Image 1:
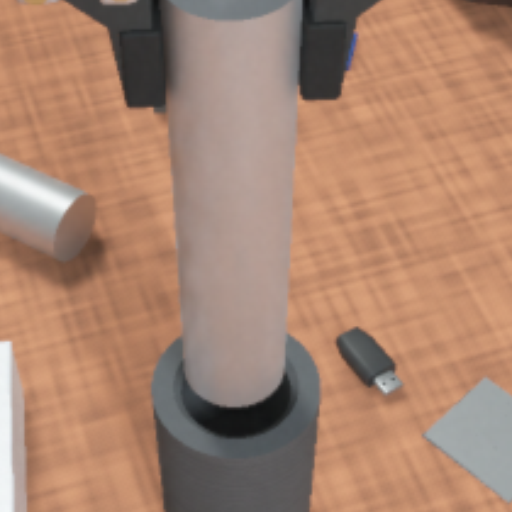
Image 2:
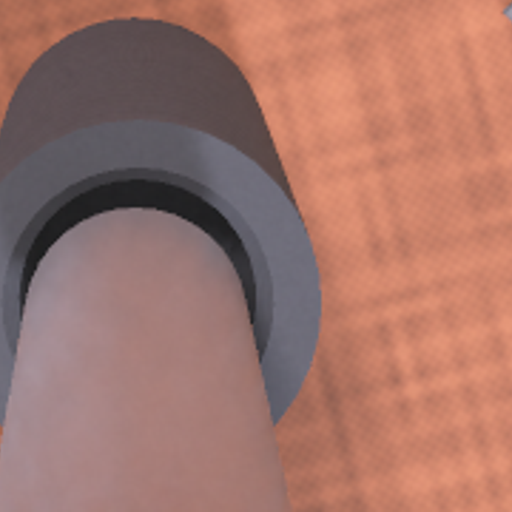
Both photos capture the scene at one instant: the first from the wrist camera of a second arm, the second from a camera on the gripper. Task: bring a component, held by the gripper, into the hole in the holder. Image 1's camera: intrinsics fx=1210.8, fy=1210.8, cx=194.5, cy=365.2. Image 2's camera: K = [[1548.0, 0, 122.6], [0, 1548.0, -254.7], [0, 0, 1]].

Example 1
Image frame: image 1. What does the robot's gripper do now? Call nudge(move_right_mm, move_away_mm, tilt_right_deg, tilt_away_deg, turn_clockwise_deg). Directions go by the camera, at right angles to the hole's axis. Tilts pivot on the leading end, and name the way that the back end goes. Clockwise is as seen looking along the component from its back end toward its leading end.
nudge(0.4, -1.0, 0, 0, 0)
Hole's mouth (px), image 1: (235, 385)
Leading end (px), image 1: (234, 365)
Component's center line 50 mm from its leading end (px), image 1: (233, 239)
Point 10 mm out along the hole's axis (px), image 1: (235, 364)
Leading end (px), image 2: (135, 319)
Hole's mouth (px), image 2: (137, 303)
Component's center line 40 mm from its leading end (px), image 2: (139, 477)
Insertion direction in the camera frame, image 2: [0.00, 0.00, 1.00]
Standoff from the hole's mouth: 8.0 mm
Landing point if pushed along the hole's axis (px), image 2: (135, 295)
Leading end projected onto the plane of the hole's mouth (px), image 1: (234, 382)
